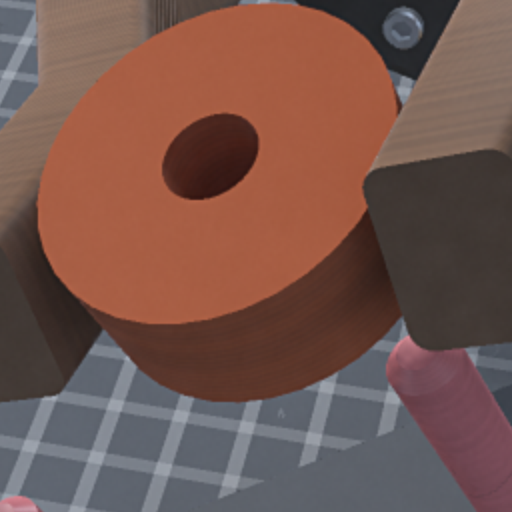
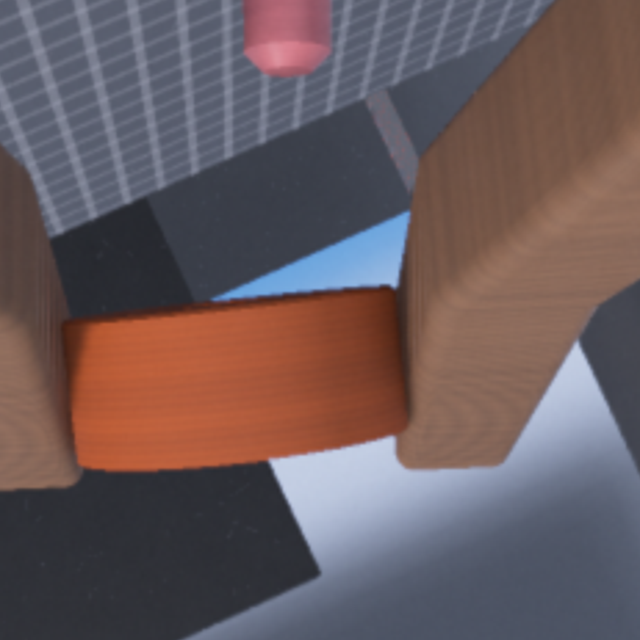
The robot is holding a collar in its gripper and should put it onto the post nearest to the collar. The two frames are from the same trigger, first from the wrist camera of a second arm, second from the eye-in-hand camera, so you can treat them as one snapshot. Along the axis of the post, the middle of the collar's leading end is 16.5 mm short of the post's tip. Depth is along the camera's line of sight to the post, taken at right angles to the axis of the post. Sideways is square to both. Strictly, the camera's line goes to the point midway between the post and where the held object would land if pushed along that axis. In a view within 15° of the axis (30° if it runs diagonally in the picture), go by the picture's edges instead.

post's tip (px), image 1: [417, 351]
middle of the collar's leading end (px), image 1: [268, 246]
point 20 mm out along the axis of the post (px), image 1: [312, 185]
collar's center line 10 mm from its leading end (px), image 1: [213, 161]
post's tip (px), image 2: [288, 71]
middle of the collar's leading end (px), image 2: [227, 302]
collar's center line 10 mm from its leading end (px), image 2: [242, 434]
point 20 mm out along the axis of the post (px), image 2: [292, 347]
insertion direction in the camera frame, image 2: [-0.02, -1.00, -0.08]
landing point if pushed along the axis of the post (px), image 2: [223, 76]
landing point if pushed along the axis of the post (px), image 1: [358, 375]
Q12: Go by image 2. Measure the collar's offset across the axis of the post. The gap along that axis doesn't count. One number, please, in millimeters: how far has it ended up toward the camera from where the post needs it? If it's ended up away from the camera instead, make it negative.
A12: -1.5 mm
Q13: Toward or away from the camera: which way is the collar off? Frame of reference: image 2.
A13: Away from the camera
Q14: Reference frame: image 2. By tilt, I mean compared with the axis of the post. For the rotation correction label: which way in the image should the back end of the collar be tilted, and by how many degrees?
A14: Left, 5°
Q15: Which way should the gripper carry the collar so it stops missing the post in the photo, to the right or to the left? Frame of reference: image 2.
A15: It should carry it to the right.
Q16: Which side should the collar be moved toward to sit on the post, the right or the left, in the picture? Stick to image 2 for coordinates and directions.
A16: right
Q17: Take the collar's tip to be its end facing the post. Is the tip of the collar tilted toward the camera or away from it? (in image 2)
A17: toward
